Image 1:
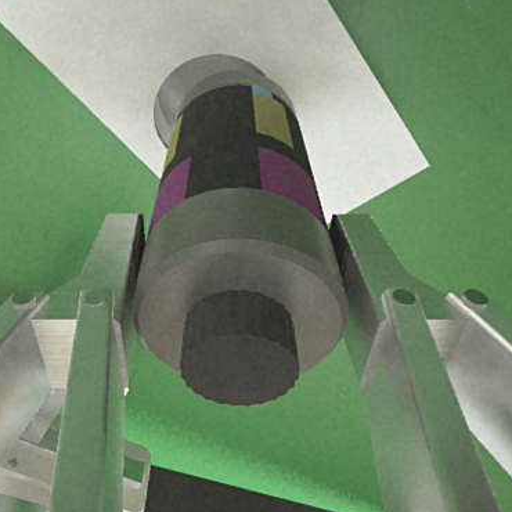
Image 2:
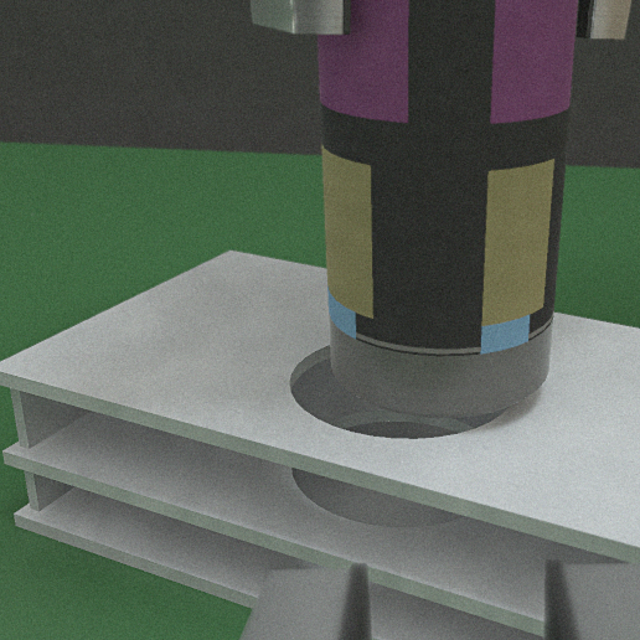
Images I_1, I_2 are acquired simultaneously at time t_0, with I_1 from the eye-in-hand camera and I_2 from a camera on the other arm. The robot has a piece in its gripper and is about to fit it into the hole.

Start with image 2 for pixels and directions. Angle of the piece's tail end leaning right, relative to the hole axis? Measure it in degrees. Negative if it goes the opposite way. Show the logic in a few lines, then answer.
Leading end at [439, 367]
50 mm back along its center line: [444, 159]
If it were straight, that would be at [452, 158]
The difference has a component of 8.0 px left
At about 4.67 px/mm, that's 8.0 / 4.67 = 1.7 mm
Its tail end leans asin(1.7 / 50) = 2° that way, so its leading end points right
So: -2

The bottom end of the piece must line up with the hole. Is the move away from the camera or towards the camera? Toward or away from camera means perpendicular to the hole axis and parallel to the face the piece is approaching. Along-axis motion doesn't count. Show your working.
Image 2: leading end at [439, 367], hole at [402, 380]
Image 1: leading end at [235, 128], hole at [216, 117]
Let g be the gap along the axis, d the offset away from image 2's camera, and s the offset to the right in image 2
s ≈ 8.7 mm
In image 2 it looks 3.6 mm out along the axis: 0.89 g + 0.46 d - 0.01 s = 3.6
In image 1 it looks 4.9 mm out along the axis: 0.42 g - 0.77 d + 0.48 s = 4.9
Solving: g = 3.6 mm, d = 1.0 mm
So: towards

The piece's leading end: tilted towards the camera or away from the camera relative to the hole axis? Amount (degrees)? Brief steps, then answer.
Leading end at [439, 367]
50 mm back along its center line: [444, 159]
If it were straight, that would be at [452, 158]
The difference has a component of 1.1 px towards the camera
At about 1.04 px/mm, that's 1.1 / 1.04 = 1.1 mm
Its tail end leans asin(1.1 / 50) = 1° that way, so its leading end points away from the camera
So: away, 1°
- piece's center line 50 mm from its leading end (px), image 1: [236, 195]
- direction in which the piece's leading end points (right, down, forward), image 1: [0.06, -0.58, 0.81]
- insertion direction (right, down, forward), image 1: [0.02, -0.58, 0.81]
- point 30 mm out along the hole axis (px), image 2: [407, 261]
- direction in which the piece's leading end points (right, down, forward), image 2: [-0.01, 0.90, 0.43]
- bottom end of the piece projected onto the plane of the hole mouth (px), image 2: [439, 380]
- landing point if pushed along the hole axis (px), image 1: [234, 124]
